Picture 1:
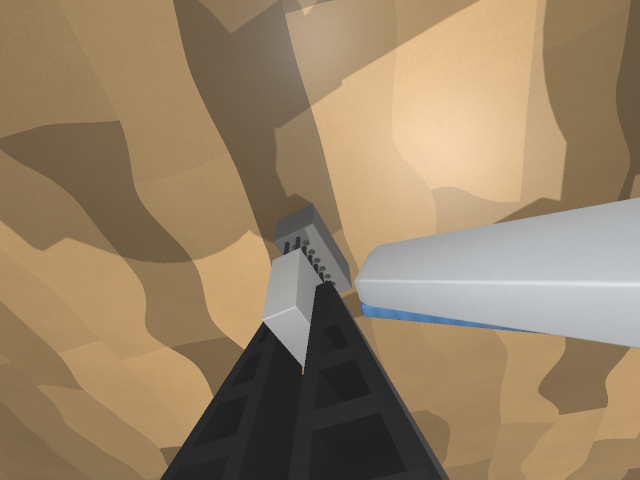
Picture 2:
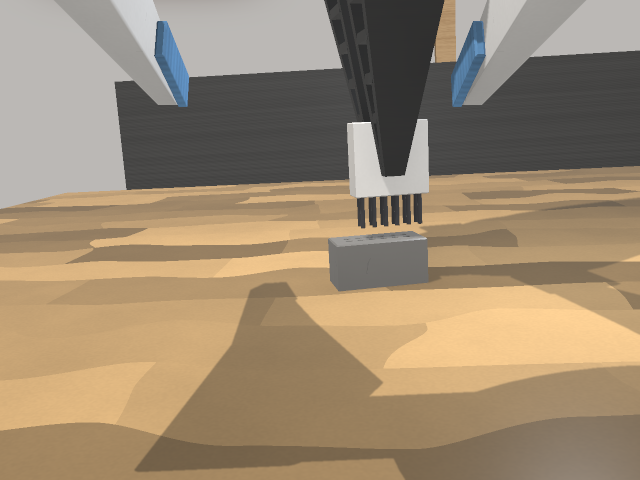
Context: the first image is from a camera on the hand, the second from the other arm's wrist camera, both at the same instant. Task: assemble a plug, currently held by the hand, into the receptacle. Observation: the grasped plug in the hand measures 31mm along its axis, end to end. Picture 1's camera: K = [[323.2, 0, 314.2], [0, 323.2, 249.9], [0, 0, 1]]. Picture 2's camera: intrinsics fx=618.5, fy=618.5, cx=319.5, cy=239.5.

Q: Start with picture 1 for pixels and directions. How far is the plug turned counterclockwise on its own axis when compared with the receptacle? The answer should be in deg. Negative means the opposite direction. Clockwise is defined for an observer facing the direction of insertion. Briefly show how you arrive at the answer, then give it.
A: Across its tip, its midline runs from (300, 266) to (315, 260)
Matched to the receptacle, that would run from (300, 266) to (315, 260)
So it's rolled about 0°
So: 0

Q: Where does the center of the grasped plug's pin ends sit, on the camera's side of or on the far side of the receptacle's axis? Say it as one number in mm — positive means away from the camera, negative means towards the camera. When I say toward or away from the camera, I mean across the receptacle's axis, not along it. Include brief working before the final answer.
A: Picture 1: tip at (307, 263), receptacle at (314, 266)
Picture 2: tip at (390, 224), receptacle at (376, 237)
Let g be the gap along the axis, d the offset away from picture 1's camera, and s the offset to the right in picture 1
s ≈ -2.1 mm
In picture 1 it looks -1.0 mm out along the axis: 0.59 g + 0.81 d + 0.01 s = -1.0
In picture 2 it looks 3.7 mm out along the axis: 0.98 g + 0.05 d - 0.18 s = 3.7
Solving: g = 3.6 mm, d = -3.8 mm
So: -3.8
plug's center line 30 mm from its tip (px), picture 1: (305, 344)
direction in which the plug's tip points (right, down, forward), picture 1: [0.00, -0.55, 0.84]
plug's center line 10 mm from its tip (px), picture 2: (389, 191)
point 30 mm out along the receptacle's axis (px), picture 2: (372, 136)
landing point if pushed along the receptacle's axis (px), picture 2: (390, 236)
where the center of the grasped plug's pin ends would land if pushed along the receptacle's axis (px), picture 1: (308, 256)

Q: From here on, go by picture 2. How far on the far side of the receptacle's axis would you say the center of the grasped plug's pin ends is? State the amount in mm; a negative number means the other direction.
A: 1.2

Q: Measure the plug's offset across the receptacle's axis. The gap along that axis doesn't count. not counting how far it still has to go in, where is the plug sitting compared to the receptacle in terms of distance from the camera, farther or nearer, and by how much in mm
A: farther, 1.2 mm
